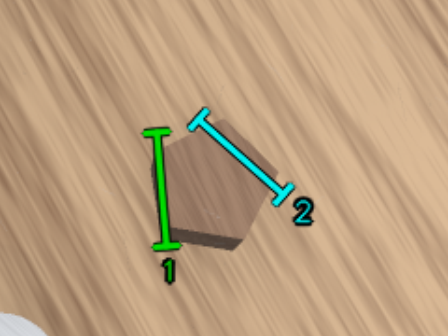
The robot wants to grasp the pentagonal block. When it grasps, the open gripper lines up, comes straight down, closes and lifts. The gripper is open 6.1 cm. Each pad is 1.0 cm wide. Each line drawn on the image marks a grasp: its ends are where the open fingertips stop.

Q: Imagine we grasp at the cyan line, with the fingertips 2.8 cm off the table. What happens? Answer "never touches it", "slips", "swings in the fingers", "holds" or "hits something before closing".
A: holds
